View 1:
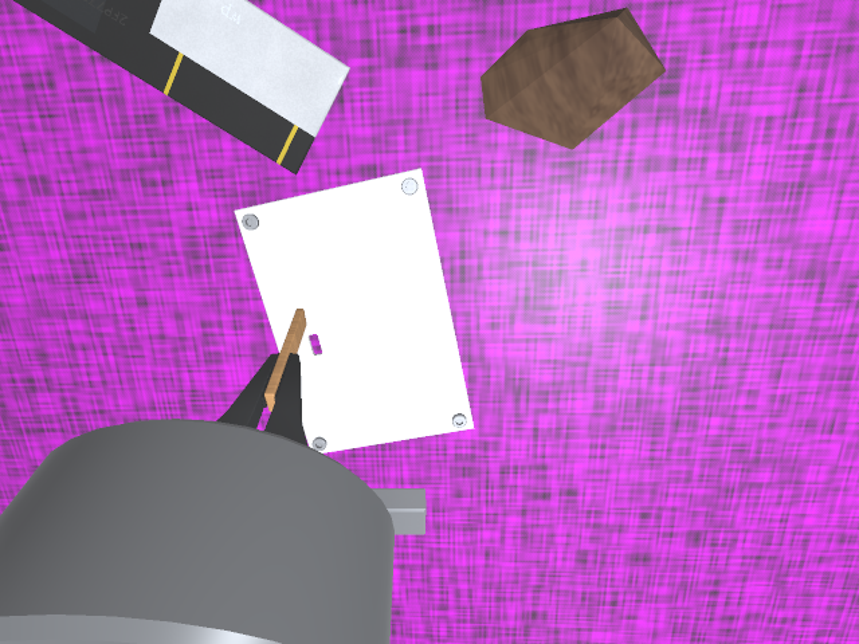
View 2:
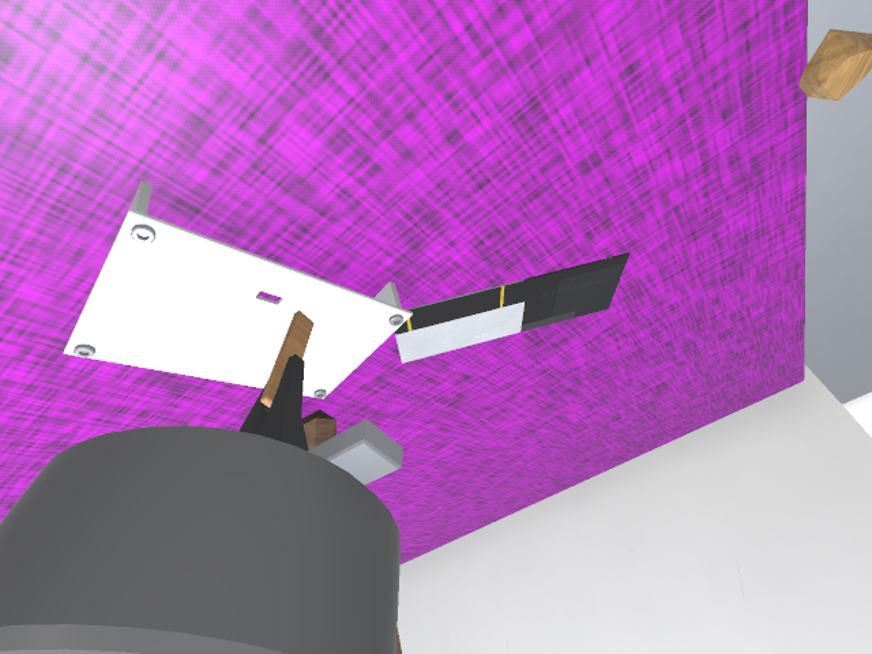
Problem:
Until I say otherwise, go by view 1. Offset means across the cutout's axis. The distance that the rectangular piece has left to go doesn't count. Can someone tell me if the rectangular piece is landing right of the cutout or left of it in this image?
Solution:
It's landing left of it.

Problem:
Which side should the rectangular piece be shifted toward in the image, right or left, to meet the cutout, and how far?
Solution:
Right, 3.1 mm

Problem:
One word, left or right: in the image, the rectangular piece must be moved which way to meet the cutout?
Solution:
right

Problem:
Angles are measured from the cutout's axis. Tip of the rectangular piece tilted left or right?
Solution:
Left

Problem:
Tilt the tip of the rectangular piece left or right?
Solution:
Right

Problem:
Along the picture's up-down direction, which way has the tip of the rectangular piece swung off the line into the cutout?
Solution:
Upward

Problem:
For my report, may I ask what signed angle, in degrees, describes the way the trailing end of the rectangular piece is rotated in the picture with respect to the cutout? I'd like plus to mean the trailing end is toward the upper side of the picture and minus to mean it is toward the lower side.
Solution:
-21°

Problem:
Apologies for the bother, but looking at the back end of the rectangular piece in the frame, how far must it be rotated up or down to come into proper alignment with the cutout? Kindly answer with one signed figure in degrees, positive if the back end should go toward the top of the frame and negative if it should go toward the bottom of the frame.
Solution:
+21°

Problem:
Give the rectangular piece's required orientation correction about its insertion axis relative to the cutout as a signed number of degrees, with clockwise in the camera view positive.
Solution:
-13°

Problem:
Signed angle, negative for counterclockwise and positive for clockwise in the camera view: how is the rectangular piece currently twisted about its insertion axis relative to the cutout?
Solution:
13°

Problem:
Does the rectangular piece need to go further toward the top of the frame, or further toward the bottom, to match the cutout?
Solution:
Further toward the bottom

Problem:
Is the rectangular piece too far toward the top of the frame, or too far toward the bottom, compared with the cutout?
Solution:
Too far toward the top
